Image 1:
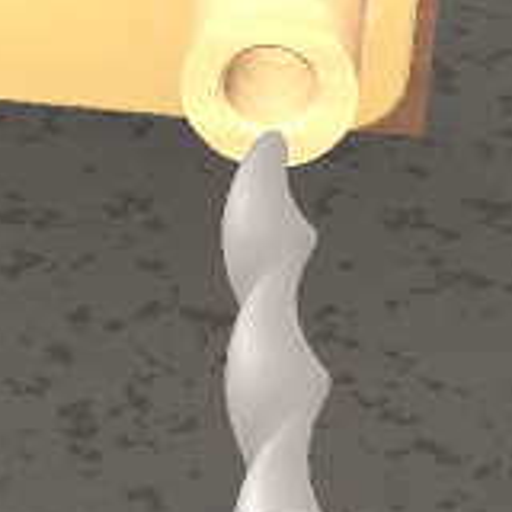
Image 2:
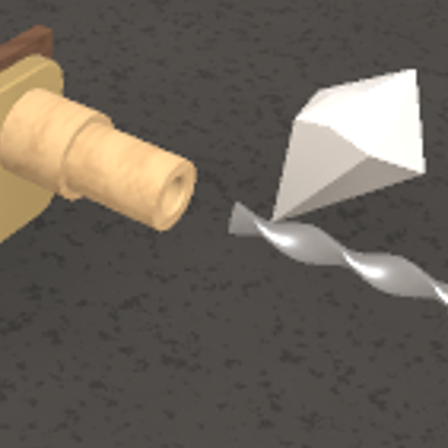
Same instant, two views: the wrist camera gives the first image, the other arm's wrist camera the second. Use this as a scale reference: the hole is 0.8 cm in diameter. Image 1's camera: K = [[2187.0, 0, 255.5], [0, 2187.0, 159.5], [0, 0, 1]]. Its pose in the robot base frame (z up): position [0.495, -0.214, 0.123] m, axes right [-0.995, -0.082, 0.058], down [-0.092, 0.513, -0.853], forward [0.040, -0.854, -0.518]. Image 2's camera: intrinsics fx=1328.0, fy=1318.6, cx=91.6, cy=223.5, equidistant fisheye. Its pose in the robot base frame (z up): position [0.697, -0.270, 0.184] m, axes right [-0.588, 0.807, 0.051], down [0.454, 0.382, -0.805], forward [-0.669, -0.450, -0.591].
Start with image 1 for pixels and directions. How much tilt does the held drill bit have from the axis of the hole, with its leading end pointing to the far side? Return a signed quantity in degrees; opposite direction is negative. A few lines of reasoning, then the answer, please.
If it were straight, the held drill bit would be seen about 31° from end-on
It's seen about 31° from end-on
Its rear end leans 31 - 31 = 0°
So: 0

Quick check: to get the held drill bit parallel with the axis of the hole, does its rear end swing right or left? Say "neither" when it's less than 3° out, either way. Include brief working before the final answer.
Leading end at [266, 167]
30 mm back along its center line: [278, 386]
If it were straight, that would be at [232, 385]
The difference has a component of 45.3 px right
At about 14.14 px/mm, that's 45.3 / 14.14 = 3.2 mm
Its rear end leans asin(3.2 / 30) = 6° that way, so its leading end points left
So: Left

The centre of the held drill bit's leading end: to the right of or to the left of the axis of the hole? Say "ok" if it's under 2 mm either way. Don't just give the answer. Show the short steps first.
Leading end at [266, 167], hole at [269, 91]
Gap along the axis ≈ 13.7 mm
Pushed straight in, it lands at [278, 86]
Its miss has a component of 8.4 px right
Scale that way ≈ 11.38 px/mm
Offset = 8.4 / 11.38 = 0.7 mm
So: ok

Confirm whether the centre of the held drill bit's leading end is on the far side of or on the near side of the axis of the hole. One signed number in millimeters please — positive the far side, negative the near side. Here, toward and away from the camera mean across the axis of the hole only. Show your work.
Image 1: leading end at [266, 167], hole at [269, 91]
Image 2: leading end at [233, 217], hole at [174, 196]
Let g be the gap along the axis, d the offset away from image 1's camera, and s the offset to the right in image 1
s ≈ 0.7 mm
In image 1 it looks 6.2 mm out along the axis: 0.49 g + 0.87 d = 6.2
In image 2 it looks 12.6 mm out along the axis: 0.91 g + 0.23 d + 0.34 s = 12.6
Solving: g = 13.7 mm, d = -0.6 mm
So: -0.6
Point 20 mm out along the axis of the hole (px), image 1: [249, 212]
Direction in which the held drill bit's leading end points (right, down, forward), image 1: [-0.03, -0.51, 0.86]
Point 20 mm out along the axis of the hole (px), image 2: [258, 233]
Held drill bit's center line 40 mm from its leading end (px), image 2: [419, 284]
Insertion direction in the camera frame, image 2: [-0.81, -0.38, 0.45]
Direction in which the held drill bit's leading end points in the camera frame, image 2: [-0.87, -0.32, 0.38]
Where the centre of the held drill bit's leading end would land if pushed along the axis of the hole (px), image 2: [177, 192]
